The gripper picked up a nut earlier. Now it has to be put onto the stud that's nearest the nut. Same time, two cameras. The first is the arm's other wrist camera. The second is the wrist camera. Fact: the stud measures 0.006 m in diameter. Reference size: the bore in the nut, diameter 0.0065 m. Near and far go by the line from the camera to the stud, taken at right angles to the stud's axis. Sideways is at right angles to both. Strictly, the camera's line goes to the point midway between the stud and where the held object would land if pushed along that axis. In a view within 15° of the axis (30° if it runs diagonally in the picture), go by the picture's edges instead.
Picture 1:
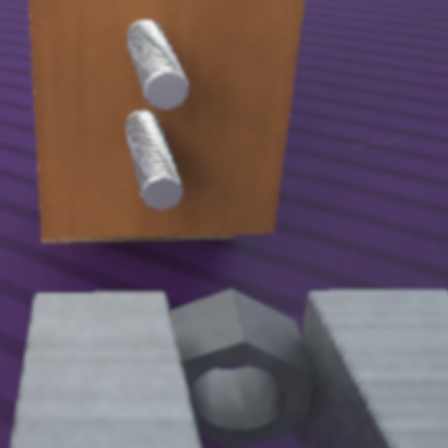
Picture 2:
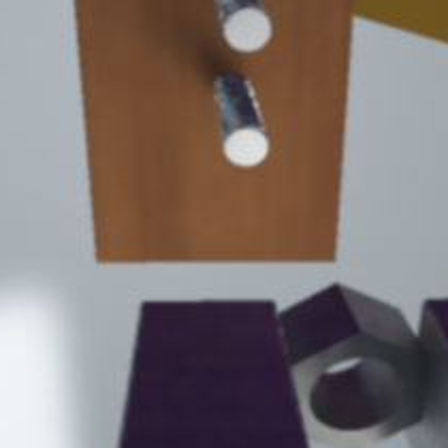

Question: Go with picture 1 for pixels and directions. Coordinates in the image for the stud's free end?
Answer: (166, 90)
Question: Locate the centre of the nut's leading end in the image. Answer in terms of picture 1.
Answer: (225, 339)
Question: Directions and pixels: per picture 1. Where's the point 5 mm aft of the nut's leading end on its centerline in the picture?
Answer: (237, 397)
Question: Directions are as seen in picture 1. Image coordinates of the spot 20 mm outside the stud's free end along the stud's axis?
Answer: (202, 177)
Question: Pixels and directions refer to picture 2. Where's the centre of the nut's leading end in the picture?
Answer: (331, 339)
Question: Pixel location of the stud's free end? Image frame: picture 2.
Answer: (246, 147)
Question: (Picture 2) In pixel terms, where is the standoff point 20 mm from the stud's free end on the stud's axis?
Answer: (268, 239)
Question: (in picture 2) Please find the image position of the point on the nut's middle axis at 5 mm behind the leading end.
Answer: (355, 394)
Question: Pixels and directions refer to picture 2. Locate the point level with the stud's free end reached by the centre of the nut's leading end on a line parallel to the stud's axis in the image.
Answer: (262, 123)
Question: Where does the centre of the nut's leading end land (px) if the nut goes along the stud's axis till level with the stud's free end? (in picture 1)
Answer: (150, 114)
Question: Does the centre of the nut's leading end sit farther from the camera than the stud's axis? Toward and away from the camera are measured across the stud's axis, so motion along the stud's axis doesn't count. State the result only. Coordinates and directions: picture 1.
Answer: yes
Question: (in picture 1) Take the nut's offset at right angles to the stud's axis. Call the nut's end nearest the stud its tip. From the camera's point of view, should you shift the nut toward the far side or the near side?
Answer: The near side
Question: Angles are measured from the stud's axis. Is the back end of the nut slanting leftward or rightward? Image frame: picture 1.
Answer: It slants leftward.
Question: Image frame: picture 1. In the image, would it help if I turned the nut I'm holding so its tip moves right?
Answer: No
